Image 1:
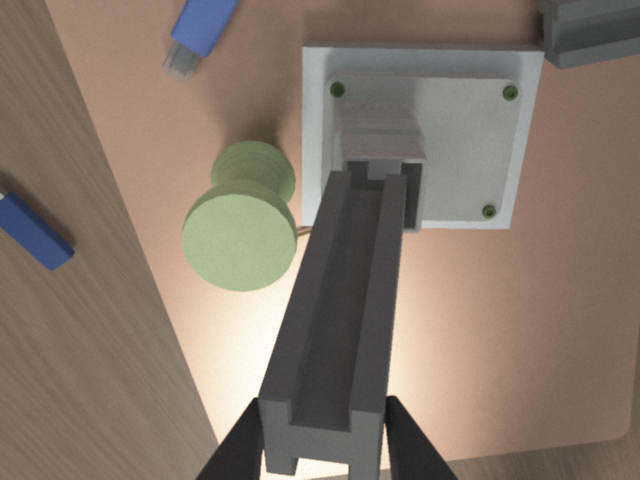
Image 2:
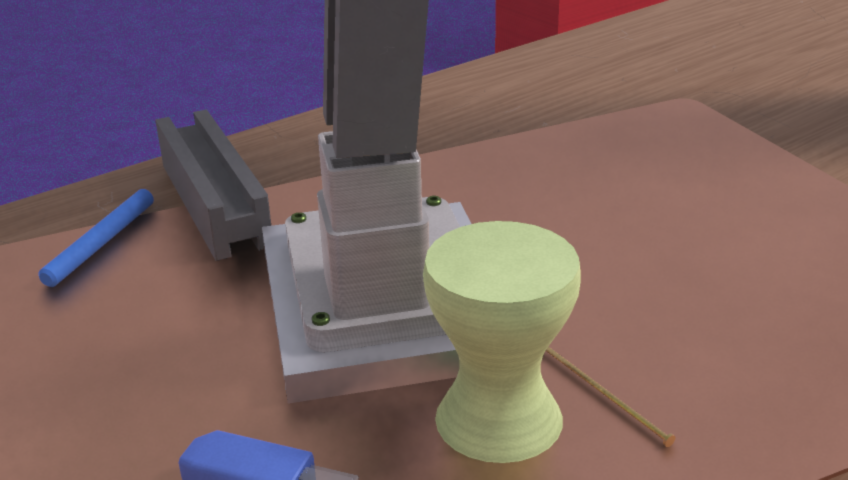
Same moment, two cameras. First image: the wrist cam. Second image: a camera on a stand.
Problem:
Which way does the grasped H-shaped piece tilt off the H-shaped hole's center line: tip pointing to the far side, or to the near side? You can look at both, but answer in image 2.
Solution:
far side
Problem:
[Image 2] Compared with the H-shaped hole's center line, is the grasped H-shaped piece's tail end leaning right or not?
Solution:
yes
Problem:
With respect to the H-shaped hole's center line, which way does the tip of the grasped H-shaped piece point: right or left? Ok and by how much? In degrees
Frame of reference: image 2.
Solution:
left, 5.1°
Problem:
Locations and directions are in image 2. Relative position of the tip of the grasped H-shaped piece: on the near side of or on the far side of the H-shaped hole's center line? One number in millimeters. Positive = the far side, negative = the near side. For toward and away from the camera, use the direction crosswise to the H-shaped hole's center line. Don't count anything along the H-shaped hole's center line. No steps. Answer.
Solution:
-5.6
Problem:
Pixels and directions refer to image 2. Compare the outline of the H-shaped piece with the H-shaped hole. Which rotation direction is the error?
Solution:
Counterclockwise
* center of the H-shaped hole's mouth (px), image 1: (382, 196)
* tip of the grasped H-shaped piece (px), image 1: (367, 204)
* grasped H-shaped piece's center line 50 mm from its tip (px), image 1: (349, 298)
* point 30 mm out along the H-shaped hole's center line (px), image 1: (391, 240)
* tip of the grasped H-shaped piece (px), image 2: (368, 134)
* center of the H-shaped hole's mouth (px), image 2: (367, 146)
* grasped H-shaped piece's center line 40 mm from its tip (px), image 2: (374, 17)
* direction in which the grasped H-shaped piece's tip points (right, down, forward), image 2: [-0.08, 0.77, 0.63]
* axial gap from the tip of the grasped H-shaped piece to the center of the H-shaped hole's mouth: 6.8 mm
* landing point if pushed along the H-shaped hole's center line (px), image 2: (369, 153)
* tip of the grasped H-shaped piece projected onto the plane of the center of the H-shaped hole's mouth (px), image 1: (366, 195)
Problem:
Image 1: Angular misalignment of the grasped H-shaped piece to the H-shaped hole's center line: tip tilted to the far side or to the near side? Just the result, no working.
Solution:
near side
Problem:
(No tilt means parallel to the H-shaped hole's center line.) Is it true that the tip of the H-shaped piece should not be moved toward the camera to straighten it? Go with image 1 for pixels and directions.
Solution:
Yes
